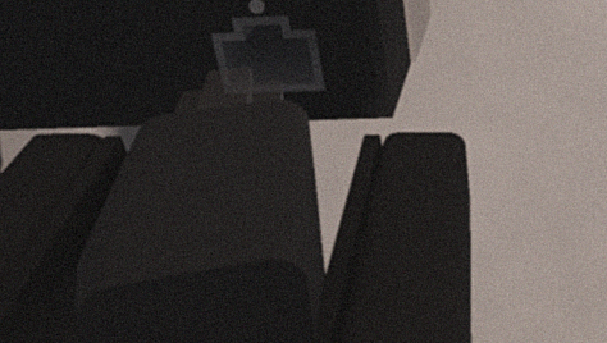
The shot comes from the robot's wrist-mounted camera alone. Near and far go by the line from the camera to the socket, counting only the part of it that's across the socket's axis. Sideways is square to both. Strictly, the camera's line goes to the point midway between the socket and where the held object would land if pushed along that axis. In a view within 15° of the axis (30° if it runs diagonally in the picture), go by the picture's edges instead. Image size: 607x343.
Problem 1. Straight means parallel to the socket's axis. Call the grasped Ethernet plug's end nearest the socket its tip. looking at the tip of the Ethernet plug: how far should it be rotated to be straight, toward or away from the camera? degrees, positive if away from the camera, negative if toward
-19°
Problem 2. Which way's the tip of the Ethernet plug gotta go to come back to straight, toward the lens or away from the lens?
Toward
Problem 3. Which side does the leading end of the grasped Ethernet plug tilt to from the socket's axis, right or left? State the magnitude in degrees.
Left, 8°
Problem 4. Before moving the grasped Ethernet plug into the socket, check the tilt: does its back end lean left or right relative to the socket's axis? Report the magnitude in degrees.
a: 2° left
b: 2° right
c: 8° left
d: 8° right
d
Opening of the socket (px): [269, 62]
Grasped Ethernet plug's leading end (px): [235, 110]
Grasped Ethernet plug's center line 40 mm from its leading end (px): [210, 280]
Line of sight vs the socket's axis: 32°
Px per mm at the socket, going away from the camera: 6.2
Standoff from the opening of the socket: 13.3 mm
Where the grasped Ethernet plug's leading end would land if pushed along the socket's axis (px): [268, 62]
